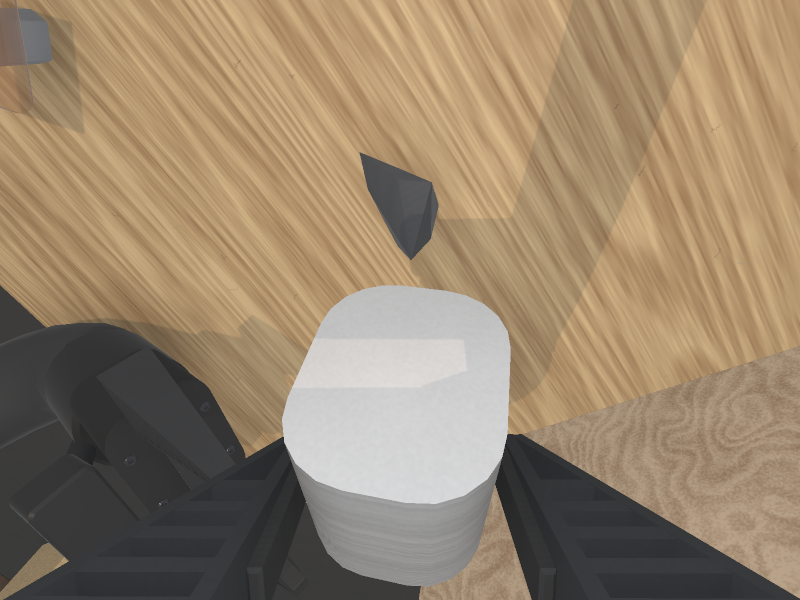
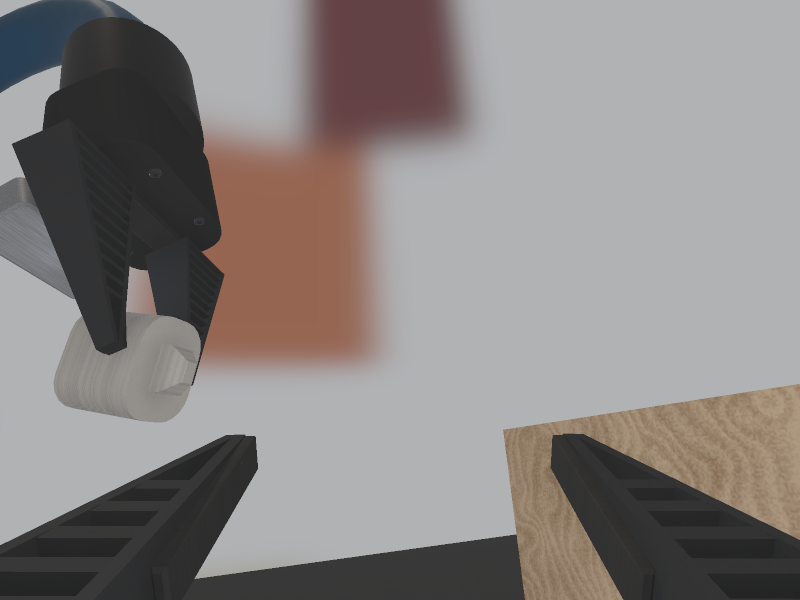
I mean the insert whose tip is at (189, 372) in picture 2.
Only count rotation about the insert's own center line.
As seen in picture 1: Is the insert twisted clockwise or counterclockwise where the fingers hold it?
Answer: clockwise
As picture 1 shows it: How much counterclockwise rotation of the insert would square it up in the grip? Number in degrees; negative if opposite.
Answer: +11.0
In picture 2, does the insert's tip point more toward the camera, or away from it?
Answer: toward
